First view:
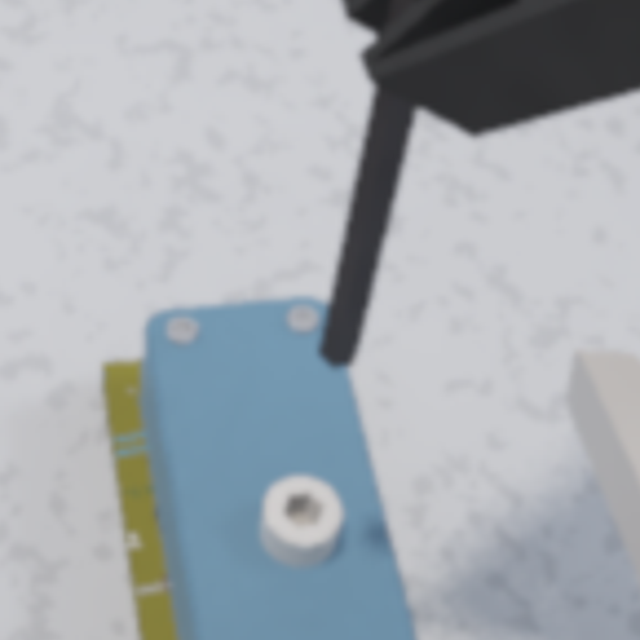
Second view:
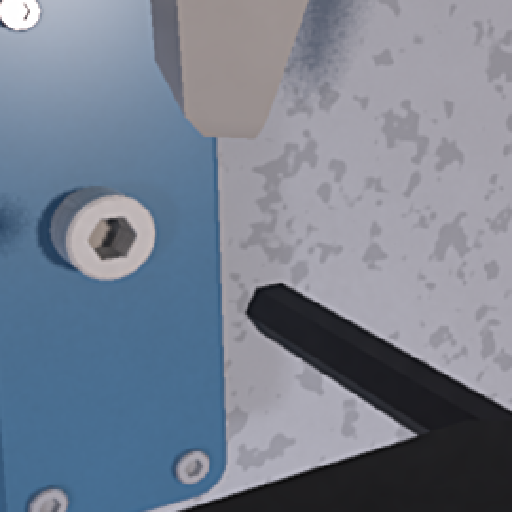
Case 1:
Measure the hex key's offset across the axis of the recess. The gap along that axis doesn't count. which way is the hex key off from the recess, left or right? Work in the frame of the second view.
right
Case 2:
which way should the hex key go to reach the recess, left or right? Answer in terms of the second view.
left
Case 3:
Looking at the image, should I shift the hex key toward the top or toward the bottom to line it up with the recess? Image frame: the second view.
Shift it toward the bottom of the image.
